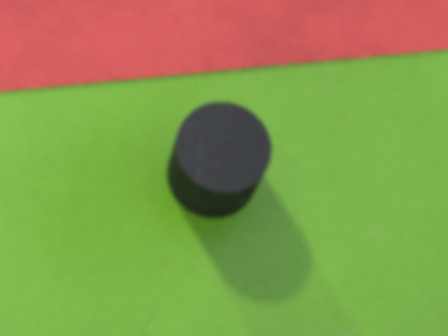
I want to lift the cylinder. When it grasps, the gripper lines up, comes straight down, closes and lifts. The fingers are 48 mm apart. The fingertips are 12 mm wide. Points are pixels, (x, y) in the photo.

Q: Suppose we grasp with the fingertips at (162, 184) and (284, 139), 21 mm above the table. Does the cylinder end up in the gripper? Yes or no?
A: Yes
